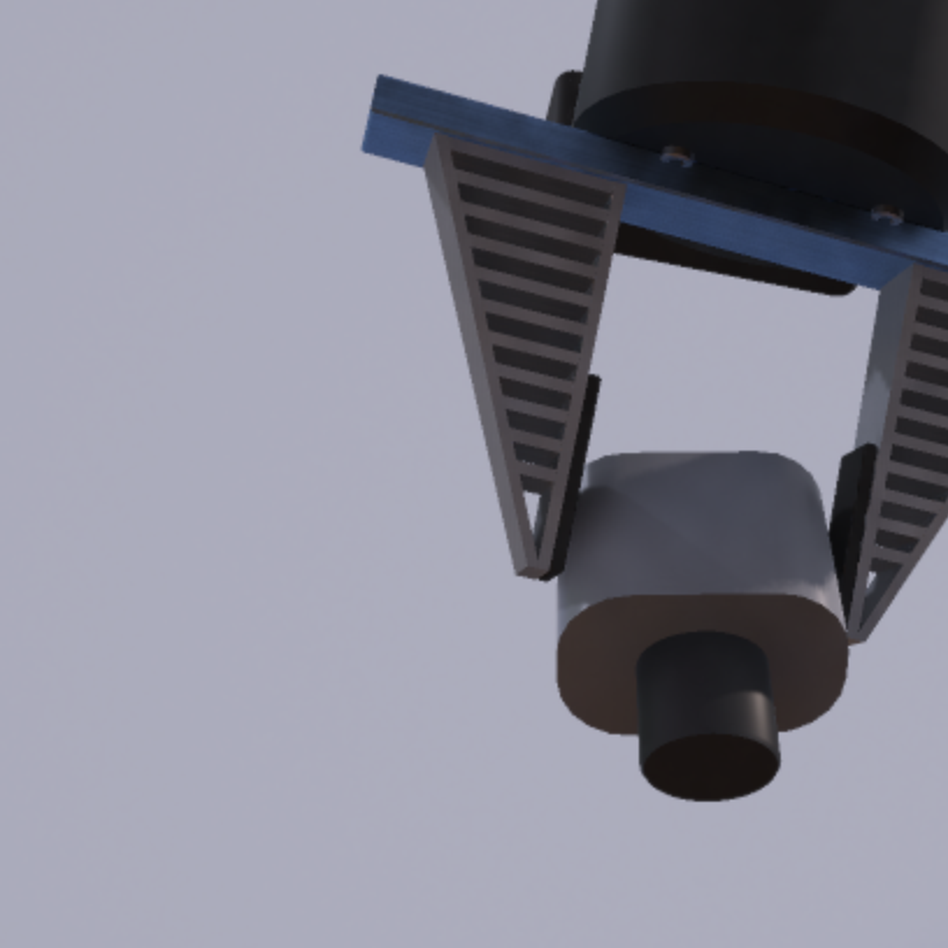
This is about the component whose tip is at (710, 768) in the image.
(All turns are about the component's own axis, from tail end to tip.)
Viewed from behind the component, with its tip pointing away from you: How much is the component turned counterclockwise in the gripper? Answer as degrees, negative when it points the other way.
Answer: -16.9
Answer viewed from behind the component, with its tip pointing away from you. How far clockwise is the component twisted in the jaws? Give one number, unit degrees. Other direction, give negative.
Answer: 16.9
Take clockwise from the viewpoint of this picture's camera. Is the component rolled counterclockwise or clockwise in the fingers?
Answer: Counterclockwise
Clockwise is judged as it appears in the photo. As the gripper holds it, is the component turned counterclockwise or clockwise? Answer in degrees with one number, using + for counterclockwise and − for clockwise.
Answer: 16.9
